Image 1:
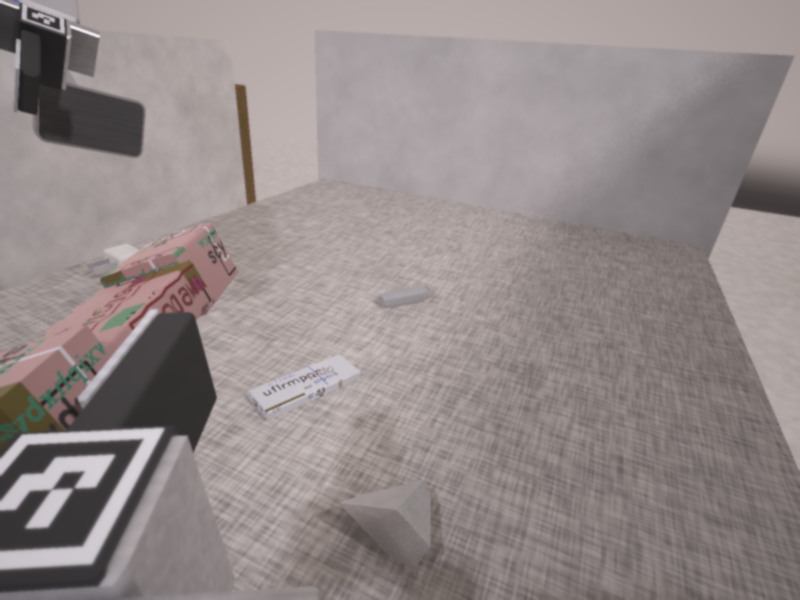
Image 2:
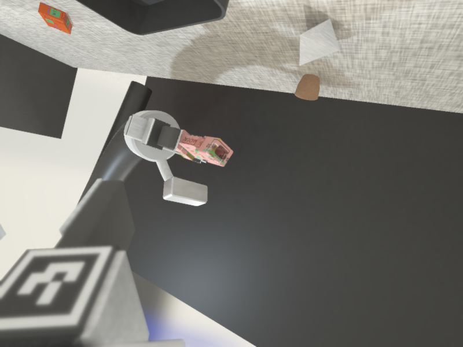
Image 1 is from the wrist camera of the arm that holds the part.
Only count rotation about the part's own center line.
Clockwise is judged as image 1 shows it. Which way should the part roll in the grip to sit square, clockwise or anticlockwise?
Clockwise
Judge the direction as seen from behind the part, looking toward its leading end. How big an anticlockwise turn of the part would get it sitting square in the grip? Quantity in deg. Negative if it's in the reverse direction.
-18
